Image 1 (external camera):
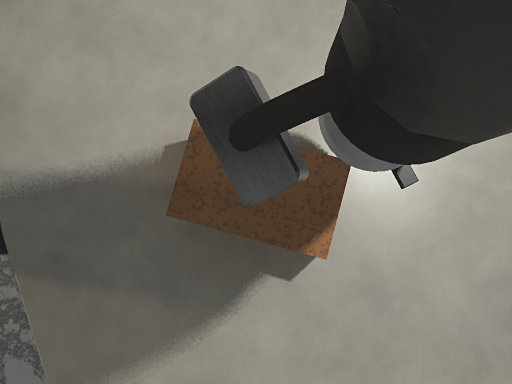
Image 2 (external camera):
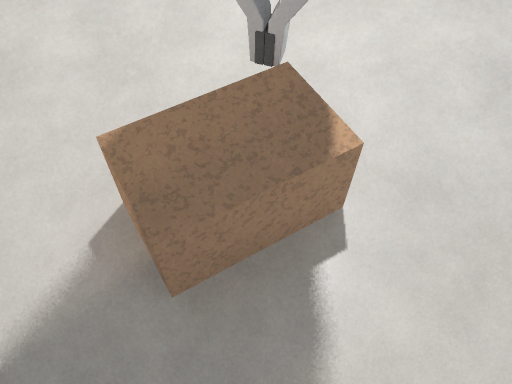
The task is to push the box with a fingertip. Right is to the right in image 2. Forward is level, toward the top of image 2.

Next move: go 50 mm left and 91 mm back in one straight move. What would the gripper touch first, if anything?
The box
